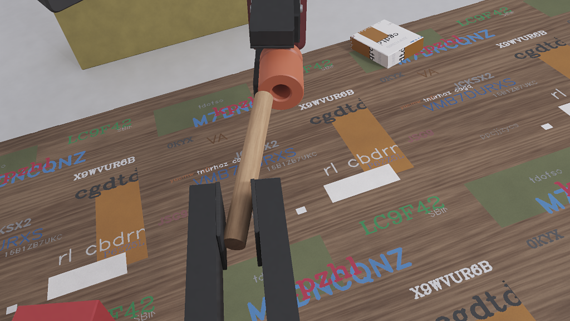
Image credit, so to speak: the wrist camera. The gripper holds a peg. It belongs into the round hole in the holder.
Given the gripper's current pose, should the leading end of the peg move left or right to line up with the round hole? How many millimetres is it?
6.3 mm right
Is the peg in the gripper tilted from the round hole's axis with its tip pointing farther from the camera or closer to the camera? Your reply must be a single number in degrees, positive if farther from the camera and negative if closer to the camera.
-4.3
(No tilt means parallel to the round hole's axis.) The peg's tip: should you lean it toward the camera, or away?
away
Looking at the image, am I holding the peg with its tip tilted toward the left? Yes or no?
No
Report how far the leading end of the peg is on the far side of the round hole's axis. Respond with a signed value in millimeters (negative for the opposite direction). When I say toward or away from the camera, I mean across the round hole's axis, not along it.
-6.6
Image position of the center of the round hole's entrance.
(280,93)
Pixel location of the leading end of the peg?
(263,97)
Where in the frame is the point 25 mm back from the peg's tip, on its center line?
(253,150)
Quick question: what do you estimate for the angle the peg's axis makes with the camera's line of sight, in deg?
44.6
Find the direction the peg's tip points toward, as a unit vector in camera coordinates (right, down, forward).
[0.11, -0.78, 0.62]
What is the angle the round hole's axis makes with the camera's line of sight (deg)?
39.2
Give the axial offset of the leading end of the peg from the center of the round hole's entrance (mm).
11.1
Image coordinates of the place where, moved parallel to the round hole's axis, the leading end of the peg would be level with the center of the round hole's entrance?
(264,78)
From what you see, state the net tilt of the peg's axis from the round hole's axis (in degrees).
7.8
